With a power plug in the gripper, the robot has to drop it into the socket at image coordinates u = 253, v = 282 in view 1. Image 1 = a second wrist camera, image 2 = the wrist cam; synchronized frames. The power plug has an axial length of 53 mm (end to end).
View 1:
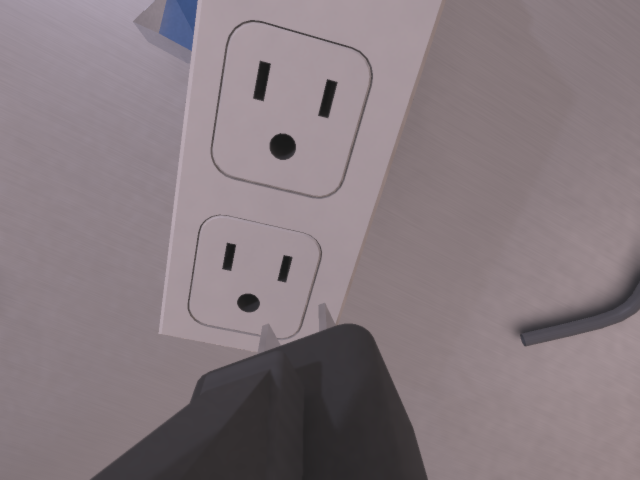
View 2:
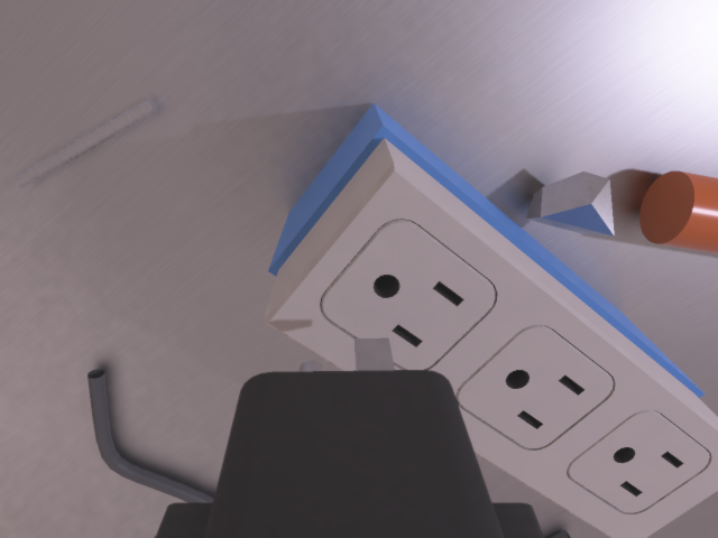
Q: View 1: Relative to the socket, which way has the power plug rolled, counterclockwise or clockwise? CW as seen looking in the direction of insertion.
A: counterclockwise
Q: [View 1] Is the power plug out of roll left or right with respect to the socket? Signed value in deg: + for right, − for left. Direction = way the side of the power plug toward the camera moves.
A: -37
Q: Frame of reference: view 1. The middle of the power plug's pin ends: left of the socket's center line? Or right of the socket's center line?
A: right
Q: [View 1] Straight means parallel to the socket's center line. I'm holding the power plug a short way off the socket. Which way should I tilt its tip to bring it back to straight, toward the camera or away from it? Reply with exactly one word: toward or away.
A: toward
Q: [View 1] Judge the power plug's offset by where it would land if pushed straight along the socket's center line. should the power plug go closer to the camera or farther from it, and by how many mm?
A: closer to the camera, 7.0 mm
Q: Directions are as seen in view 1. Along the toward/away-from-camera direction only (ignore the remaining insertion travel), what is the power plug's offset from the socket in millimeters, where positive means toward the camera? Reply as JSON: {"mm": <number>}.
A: {"mm": -7.0}
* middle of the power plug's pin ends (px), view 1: (308, 343)
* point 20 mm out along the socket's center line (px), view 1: (239, 337)
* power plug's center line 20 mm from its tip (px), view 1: (308, 414)
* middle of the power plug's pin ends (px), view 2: (342, 368)
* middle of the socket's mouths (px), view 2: (408, 302)
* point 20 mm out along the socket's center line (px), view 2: (422, 361)
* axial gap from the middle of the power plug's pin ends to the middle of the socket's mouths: 10.9 mm
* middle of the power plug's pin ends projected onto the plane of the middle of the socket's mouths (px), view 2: (343, 336)
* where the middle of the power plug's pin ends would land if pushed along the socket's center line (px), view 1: (309, 313)
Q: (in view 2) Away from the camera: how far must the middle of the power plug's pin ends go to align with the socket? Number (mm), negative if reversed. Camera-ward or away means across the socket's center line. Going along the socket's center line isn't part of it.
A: -6.7
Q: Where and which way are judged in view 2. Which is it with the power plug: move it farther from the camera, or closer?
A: Move it closer to the camera, 6.7 mm.
